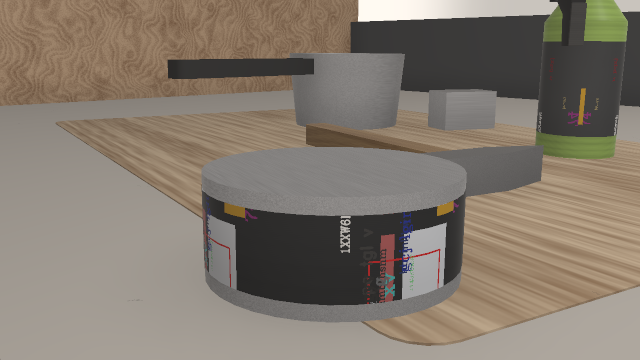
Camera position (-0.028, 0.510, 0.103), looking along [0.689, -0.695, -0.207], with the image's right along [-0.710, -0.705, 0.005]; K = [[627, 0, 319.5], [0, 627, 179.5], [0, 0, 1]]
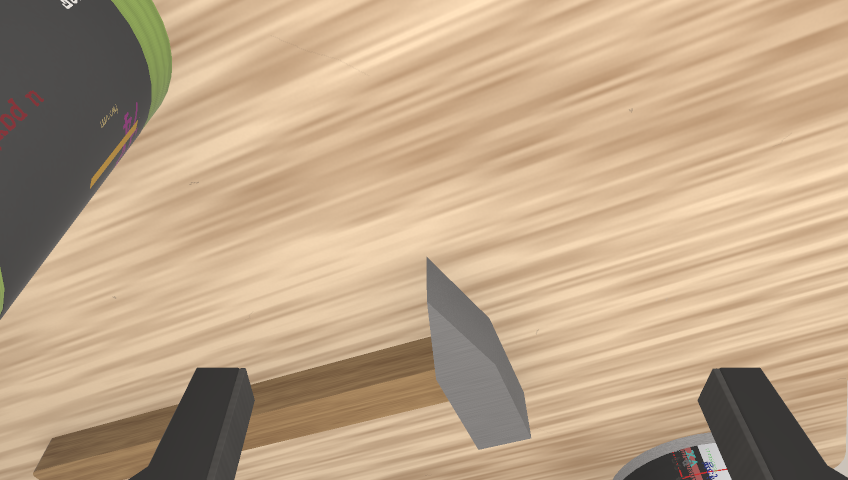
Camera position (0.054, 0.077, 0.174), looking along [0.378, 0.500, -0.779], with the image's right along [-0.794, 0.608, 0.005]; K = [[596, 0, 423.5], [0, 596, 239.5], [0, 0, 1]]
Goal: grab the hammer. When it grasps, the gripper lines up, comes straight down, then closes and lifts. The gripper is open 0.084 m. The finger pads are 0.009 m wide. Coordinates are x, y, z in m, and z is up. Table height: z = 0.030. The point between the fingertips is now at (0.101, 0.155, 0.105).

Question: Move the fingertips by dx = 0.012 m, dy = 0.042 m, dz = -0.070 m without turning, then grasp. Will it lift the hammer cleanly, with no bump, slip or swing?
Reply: Yes
